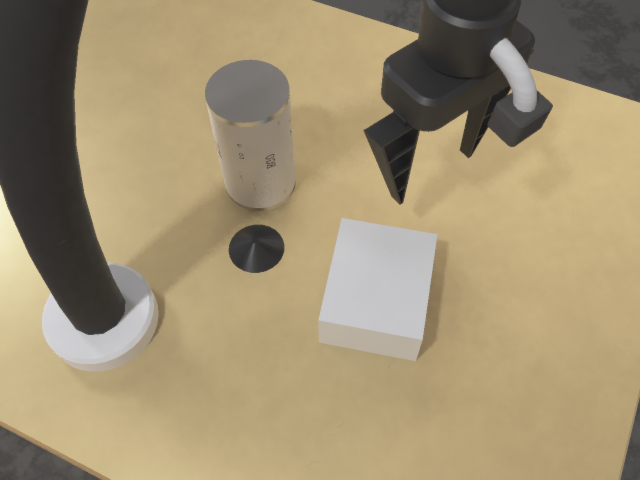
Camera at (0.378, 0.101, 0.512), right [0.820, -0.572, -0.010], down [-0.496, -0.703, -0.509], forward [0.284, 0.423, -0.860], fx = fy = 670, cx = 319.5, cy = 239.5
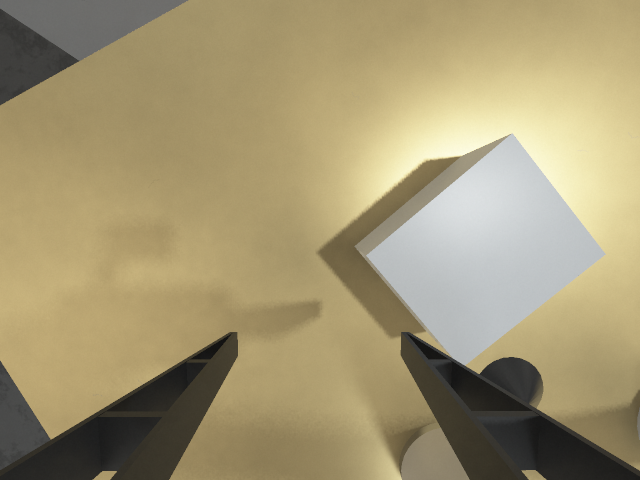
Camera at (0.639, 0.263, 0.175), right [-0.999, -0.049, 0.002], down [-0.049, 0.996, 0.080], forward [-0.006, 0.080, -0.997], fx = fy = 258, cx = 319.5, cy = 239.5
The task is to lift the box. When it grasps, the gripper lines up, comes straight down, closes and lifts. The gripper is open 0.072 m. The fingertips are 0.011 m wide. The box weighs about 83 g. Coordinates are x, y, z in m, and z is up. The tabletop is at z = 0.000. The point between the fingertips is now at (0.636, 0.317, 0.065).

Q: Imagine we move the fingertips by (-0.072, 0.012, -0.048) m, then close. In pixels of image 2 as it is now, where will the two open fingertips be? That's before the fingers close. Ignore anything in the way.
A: (375, 330) and (489, 330)

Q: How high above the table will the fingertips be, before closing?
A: 0.018 m

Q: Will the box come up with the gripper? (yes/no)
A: no
